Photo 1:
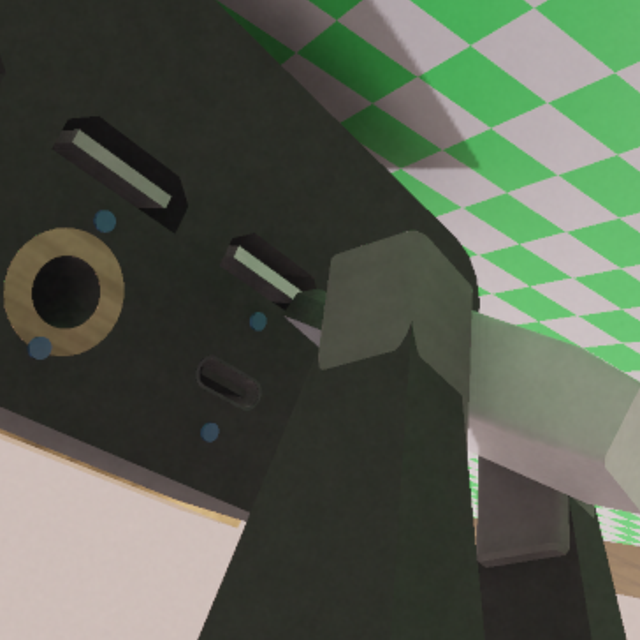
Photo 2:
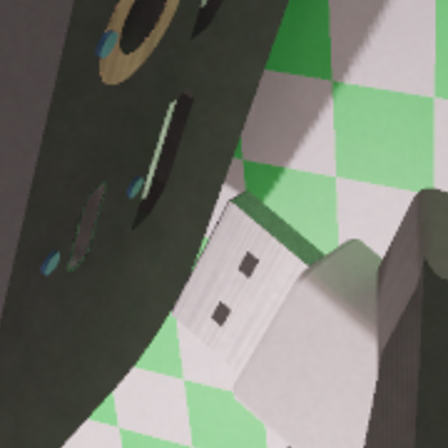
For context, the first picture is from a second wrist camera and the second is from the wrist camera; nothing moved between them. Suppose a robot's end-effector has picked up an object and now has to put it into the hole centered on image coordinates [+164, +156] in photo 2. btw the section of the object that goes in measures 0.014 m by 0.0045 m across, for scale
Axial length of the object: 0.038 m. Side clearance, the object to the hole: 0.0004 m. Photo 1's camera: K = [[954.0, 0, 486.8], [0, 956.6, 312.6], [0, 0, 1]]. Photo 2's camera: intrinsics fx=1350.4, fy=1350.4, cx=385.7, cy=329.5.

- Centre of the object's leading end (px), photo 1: (329, 329)
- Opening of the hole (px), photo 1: (276, 276)
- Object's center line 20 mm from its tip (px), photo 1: (477, 387)
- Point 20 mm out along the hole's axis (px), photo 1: (416, 289)
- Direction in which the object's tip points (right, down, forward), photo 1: [-0.79, -0.26, 0.56]
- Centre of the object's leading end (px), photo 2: (212, 248)
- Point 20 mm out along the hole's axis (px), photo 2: (360, 271)
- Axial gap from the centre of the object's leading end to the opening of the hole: 0.8 cm
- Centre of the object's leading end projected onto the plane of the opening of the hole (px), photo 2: (133, 201)
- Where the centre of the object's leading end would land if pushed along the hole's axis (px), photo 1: (276, 322)

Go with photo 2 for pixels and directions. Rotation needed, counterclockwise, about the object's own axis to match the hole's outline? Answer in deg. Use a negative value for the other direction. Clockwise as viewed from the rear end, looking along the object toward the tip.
4

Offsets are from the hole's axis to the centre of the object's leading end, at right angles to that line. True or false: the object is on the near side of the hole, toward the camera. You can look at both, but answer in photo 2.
True

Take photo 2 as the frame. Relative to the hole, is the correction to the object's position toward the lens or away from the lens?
Away from the lens

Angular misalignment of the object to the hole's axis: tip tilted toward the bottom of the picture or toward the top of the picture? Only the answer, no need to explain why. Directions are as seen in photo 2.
Up

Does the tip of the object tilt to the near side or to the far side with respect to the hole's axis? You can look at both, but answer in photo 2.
Far side

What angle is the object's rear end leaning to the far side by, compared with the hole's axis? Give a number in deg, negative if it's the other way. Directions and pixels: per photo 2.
-4

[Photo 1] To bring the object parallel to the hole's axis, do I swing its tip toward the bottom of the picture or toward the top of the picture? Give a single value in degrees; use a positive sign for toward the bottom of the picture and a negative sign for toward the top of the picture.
11

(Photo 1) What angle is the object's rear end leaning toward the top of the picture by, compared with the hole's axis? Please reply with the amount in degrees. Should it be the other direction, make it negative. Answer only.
-11

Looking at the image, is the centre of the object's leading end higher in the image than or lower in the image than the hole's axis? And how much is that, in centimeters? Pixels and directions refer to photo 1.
0.5 cm lower

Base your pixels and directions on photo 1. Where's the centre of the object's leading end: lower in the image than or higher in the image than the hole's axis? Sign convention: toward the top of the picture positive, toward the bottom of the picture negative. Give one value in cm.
-0.5
